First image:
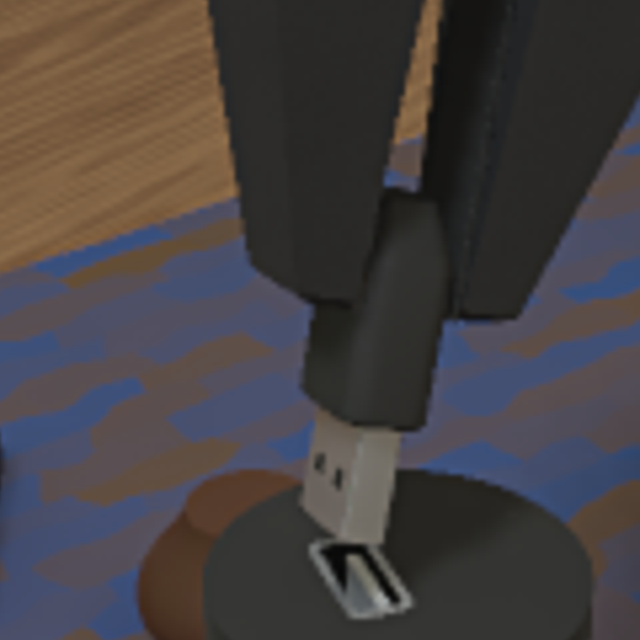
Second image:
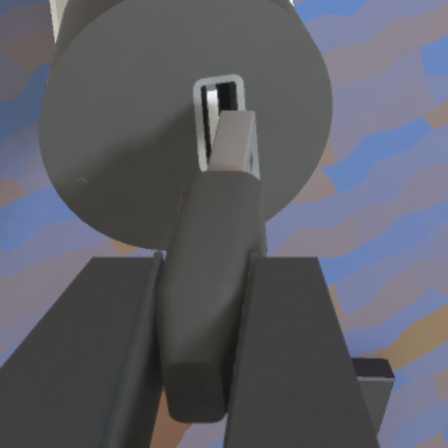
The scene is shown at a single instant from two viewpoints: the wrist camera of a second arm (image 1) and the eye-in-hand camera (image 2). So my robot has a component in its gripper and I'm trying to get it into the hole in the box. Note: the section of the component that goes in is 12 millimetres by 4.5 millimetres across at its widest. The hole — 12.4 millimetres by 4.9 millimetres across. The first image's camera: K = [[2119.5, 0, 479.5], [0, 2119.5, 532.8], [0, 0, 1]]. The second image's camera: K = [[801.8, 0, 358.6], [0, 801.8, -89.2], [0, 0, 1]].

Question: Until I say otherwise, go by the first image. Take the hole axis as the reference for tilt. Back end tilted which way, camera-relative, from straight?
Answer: Away from the camera.

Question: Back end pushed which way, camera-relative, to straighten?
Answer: Toward the camera.

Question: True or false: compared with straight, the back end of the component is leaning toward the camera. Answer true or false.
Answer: false

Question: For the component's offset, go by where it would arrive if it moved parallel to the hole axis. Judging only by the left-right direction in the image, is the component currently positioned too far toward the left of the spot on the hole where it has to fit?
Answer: Yes

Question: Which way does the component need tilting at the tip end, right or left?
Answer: Right
